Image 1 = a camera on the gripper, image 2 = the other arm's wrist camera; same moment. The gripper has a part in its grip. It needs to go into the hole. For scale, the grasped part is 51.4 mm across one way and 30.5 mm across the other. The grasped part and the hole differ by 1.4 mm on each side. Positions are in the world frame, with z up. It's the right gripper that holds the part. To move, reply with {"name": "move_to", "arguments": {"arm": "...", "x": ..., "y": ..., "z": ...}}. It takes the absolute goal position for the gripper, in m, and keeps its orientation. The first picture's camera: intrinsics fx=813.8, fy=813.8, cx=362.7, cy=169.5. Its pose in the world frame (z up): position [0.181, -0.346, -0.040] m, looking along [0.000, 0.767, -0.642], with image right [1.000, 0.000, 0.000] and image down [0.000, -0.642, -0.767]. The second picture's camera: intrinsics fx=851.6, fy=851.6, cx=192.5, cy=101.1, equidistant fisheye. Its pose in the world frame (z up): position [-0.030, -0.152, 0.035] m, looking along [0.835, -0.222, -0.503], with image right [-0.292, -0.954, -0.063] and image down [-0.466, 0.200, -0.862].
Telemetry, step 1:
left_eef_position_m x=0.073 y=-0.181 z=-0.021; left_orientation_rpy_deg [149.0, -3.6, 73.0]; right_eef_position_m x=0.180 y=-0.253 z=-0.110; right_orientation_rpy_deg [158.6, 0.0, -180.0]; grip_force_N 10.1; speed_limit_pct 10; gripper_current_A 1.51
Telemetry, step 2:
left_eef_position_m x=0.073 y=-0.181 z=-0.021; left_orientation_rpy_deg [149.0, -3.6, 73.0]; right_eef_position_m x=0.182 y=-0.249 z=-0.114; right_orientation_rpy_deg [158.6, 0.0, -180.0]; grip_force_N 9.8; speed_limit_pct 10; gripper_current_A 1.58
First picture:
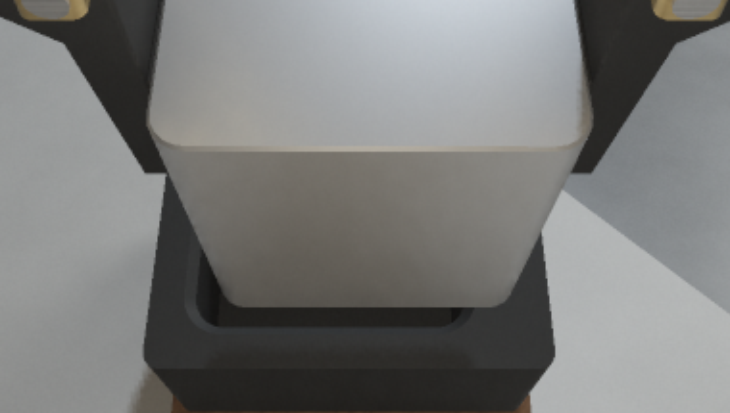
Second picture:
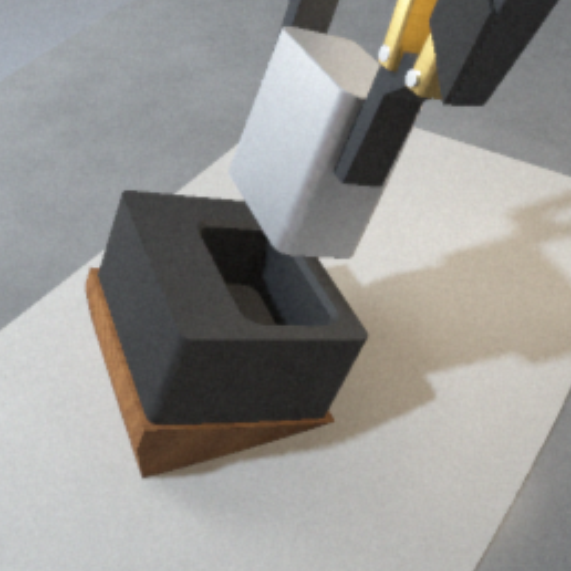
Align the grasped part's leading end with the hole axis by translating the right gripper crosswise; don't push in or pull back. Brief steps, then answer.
Now at x=0.182 y=-0.249 z=-0.114
Move by x=-0.007 y=0.004 z=0.002
x: 0.182 - 0.007 = 0.175
y: -0.249 + 0.004 = -0.245
z: -0.114 + 0.002 = -0.112
Final answer: {"name": "move_to", "arguments": {"arm": "right", "x": 0.175, "y": -0.245, "z": -0.112}}

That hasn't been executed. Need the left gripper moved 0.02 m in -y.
{"name": "move_to", "arguments": {"arm": "left", "x": 0.073, "y": -0.201, "z": -0.021}}

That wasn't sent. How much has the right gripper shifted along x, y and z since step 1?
x=0.002 y=0.004 z=-0.004
